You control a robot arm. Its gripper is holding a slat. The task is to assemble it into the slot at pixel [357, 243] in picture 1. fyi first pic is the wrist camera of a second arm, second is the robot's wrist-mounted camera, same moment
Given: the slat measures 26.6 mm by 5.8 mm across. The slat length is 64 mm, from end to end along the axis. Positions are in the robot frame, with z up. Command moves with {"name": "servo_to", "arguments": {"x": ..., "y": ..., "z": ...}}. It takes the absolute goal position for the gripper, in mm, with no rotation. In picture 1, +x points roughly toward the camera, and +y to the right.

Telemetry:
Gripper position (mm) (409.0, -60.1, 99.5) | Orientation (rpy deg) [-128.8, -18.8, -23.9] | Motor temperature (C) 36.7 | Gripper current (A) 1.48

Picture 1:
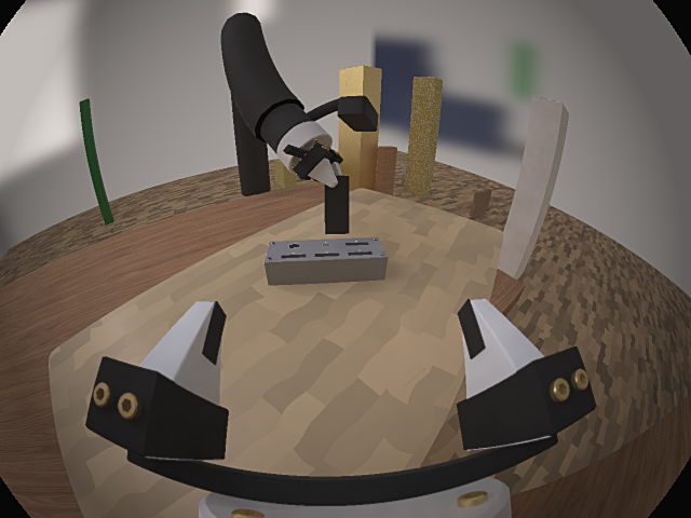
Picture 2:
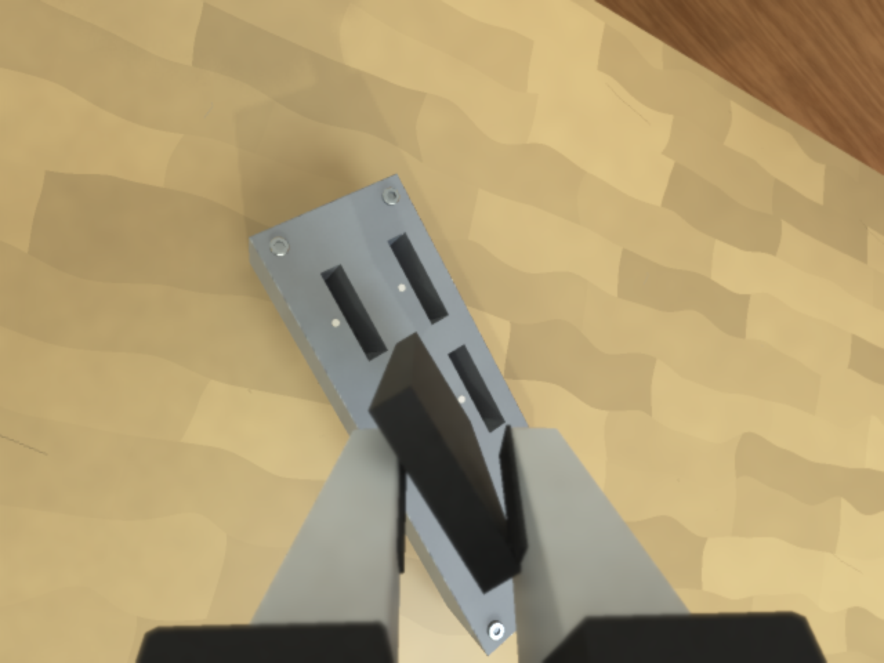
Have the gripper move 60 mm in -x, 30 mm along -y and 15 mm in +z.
{"name": "servo_to", "arguments": {"x": 349.0, "y": -90.1, "z": 114.5}}
